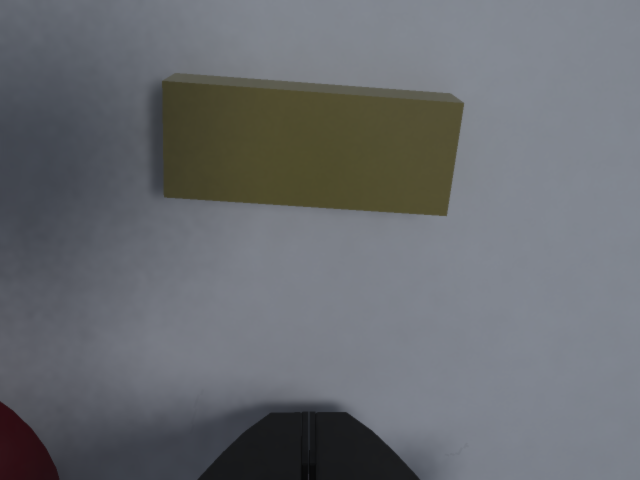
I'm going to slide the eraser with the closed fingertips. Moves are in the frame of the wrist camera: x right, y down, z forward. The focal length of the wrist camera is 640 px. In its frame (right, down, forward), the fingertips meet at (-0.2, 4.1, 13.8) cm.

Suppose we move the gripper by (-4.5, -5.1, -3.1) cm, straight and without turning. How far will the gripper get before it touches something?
All the way
